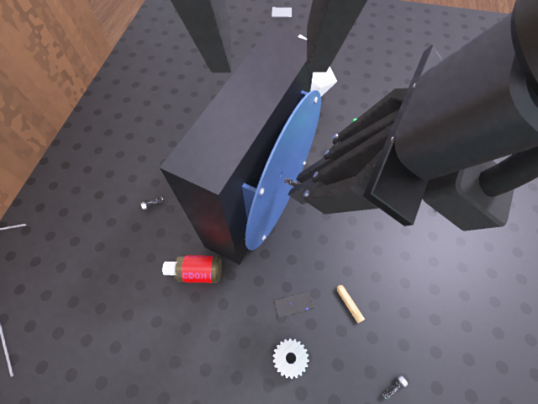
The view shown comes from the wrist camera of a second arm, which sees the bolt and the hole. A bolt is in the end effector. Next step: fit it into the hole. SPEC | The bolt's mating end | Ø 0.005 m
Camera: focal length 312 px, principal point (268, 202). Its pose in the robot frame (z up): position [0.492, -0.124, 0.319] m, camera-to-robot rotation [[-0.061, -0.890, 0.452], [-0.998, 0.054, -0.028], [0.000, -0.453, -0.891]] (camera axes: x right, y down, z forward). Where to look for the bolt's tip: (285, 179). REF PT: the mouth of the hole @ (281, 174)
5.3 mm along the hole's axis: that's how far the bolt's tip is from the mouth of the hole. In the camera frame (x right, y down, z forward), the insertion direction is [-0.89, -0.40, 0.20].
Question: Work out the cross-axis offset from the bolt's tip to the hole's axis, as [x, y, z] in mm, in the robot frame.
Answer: [2.9, -1.7, -0.3]
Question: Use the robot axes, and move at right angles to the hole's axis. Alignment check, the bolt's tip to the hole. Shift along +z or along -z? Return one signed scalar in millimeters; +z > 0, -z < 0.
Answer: 0
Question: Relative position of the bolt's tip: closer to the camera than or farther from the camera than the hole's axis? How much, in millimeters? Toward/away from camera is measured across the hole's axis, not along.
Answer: Unclear from this view: probably between 8 mm closer and 10 mm farther. A closer look or another angle would help.
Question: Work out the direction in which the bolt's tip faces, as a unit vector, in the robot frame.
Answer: [0.53, 0.85, 0.02]
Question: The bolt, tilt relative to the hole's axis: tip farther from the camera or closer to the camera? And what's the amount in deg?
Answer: Unclear from this view: probably between 23° closer and 17° farther. A closer look or another angle would help.
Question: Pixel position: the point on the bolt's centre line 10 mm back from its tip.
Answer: (296, 184)
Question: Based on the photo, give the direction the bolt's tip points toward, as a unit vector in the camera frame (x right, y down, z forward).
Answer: [-0.88, -0.44, 0.20]
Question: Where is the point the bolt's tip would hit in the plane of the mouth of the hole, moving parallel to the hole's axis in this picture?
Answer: (279, 177)
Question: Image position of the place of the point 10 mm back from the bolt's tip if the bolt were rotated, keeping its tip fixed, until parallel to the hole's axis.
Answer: (296, 184)
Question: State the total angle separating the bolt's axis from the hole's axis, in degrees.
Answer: 2°
